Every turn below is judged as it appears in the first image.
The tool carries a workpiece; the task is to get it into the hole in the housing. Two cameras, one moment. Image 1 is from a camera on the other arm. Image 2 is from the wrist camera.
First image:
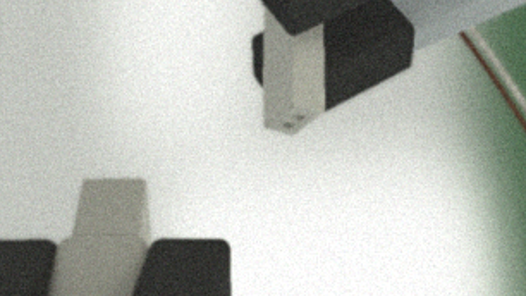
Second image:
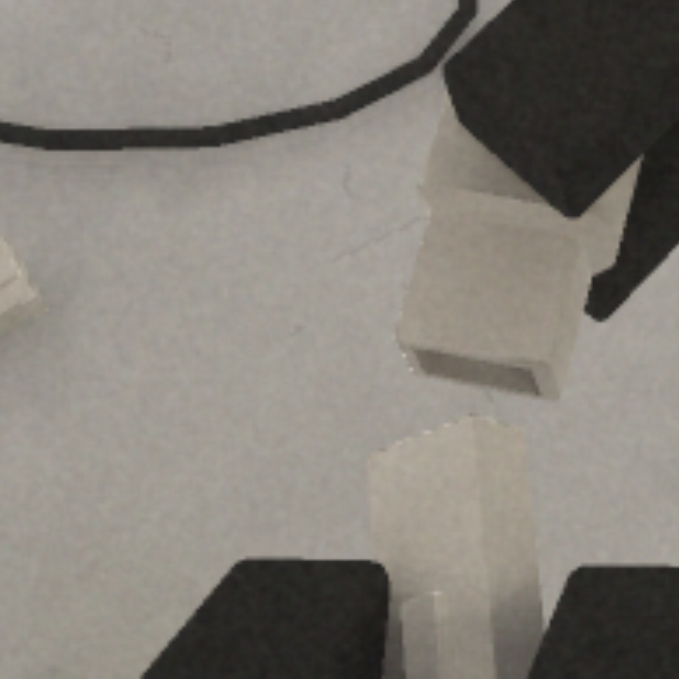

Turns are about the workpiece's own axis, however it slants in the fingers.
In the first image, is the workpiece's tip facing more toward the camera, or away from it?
toward
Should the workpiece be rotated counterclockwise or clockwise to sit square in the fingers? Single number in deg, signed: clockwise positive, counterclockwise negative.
-31
